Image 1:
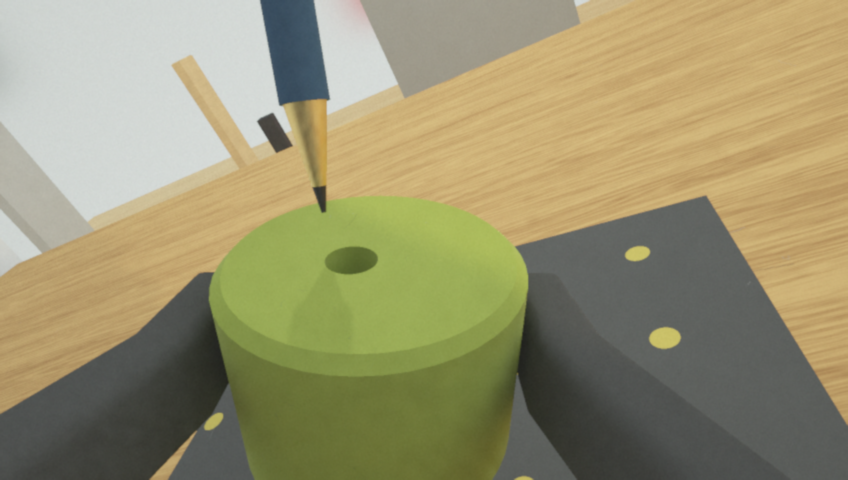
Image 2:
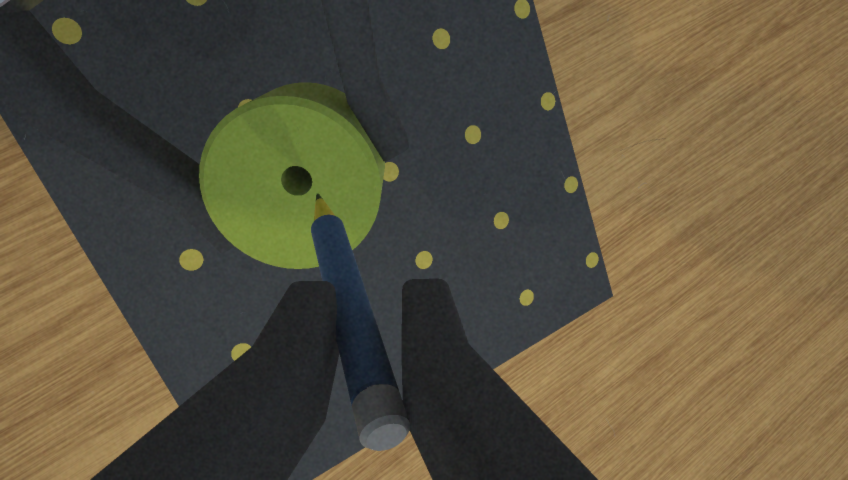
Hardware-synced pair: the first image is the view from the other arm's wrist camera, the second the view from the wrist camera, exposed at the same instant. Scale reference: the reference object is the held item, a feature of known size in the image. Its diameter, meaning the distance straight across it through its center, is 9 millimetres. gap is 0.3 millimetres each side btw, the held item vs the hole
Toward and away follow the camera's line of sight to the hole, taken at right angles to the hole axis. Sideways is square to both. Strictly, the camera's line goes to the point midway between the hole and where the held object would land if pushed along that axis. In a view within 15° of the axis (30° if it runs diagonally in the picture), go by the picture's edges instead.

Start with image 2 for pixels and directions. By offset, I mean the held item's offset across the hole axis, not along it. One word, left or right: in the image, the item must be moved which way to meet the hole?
left
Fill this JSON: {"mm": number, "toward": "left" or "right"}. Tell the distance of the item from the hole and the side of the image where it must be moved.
{"mm": 7.5, "toward": "left"}
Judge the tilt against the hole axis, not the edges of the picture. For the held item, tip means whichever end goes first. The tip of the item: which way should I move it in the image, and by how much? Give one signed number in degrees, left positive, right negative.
-19°
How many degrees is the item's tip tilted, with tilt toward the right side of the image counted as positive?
-19°
